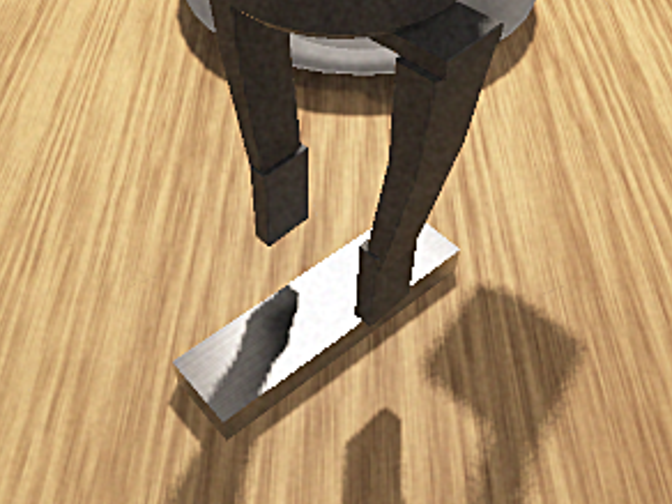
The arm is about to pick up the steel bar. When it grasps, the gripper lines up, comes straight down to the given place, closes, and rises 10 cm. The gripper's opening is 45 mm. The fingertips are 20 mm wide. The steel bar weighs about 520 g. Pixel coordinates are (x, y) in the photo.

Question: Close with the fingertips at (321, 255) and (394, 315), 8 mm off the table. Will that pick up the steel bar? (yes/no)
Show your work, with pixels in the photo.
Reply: Way in: clear.
The fingers overlap it by 8 mm from their tips.
Width at the pads: 33 mm
Once gripped, the pads press on it head-on.
Weight: about 520 g
Center of mass: (324, 312), 21 mm horizontally from the middle of where it's gripped
The pads can hold that.
Answer: yes
